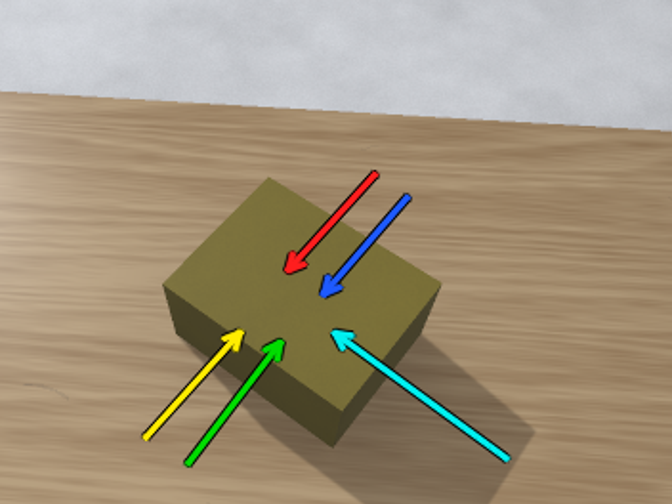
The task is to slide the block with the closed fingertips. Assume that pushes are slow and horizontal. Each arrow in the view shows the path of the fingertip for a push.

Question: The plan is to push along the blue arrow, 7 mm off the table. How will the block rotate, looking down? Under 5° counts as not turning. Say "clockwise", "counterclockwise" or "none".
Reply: none
